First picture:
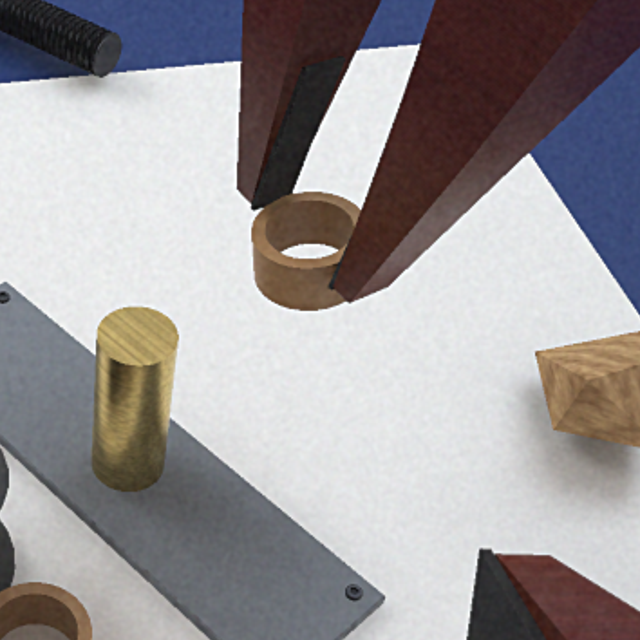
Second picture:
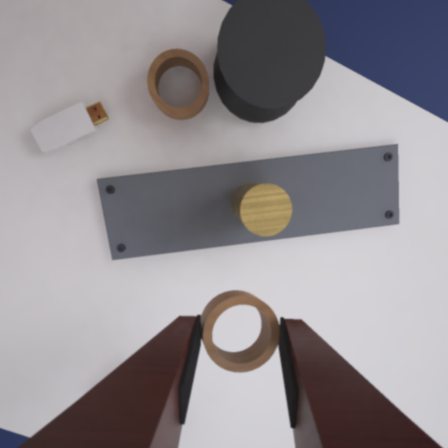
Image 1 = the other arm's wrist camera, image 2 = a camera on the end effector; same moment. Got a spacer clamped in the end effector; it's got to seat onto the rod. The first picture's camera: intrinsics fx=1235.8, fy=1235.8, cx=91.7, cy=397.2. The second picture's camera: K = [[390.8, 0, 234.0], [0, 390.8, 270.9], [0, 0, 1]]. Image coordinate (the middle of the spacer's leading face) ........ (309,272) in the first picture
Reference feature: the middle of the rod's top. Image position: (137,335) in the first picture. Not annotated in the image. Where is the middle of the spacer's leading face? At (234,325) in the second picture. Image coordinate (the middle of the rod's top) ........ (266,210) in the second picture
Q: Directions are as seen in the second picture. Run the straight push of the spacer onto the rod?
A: Not yet. Tilt the spacer's rear end 6 degrees left and 7 degrees down in the image, pivoting on its leading end. Move the spacer 11.8 mm right and 40.4 mm up in the image. Then slide it straight on.
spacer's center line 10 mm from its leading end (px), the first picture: (309,239)
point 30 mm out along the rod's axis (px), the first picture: (145,235)
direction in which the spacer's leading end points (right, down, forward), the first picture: [0.14, 0.66, 0.74]
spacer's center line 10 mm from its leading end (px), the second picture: (240,332)
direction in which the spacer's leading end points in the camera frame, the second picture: [-0.18, -0.09, 0.98]
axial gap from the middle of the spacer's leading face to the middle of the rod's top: 7.6 mm
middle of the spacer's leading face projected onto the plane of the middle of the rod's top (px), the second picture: (233,318)
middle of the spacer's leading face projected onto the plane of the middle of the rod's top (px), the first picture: (304,296)
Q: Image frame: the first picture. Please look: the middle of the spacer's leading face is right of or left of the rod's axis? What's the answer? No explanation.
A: right
